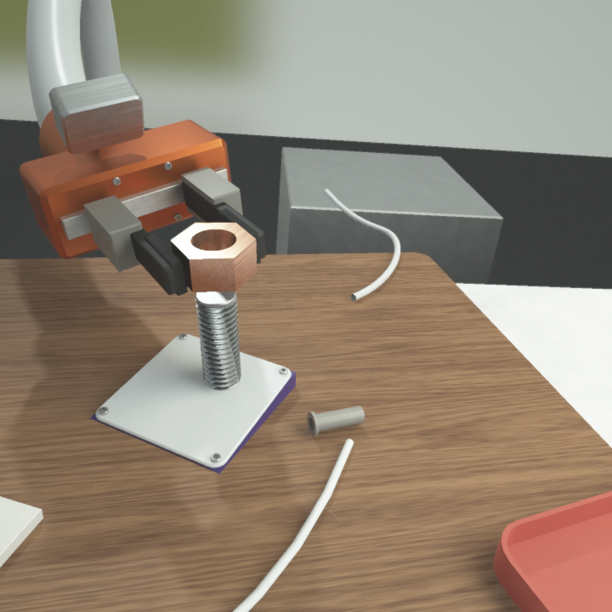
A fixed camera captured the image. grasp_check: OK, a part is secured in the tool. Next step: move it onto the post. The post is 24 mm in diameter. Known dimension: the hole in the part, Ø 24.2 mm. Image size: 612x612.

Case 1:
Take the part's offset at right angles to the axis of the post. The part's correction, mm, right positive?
-1.1 mm
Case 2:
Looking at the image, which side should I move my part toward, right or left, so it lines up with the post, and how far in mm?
Left, 1.1 mm
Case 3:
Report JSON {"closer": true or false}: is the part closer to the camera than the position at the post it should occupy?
{"closer": true}
